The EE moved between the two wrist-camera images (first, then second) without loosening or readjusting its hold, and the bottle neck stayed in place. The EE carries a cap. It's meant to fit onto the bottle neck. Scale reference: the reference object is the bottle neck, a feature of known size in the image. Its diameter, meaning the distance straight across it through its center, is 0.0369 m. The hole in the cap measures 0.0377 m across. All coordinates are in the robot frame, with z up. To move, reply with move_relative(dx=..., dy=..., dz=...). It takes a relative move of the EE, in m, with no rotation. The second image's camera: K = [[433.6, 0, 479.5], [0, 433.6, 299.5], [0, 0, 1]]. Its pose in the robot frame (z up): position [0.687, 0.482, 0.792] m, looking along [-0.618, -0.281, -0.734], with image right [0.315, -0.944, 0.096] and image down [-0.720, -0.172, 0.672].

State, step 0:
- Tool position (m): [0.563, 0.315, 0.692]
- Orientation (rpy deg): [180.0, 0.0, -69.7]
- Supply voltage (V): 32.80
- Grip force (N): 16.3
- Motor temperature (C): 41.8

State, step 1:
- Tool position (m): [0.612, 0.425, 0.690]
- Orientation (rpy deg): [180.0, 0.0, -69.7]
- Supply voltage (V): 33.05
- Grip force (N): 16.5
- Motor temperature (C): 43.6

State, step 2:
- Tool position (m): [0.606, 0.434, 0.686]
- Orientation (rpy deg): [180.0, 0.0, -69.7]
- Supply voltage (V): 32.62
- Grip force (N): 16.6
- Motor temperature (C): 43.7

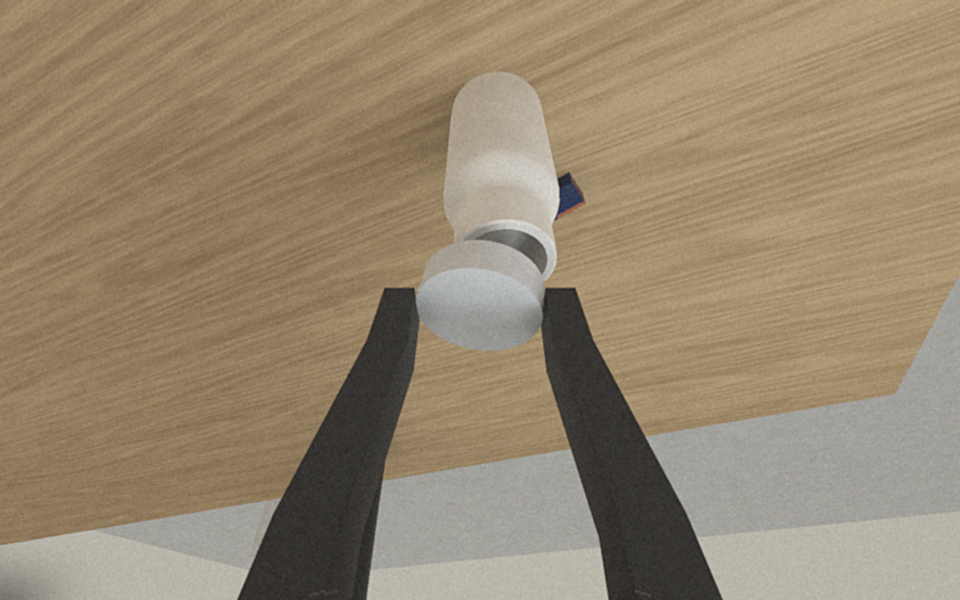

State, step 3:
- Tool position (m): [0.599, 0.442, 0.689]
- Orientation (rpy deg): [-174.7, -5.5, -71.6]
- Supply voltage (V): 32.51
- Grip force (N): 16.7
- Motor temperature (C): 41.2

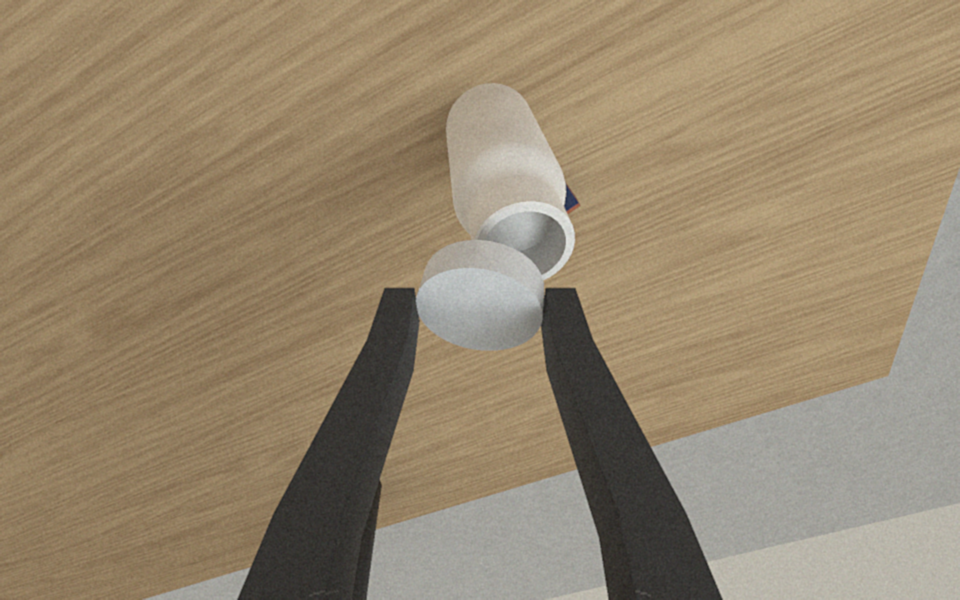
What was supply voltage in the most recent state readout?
32.51 V
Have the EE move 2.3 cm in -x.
move_relative(dx=-0.023, dy=0.000, dz=0.000)
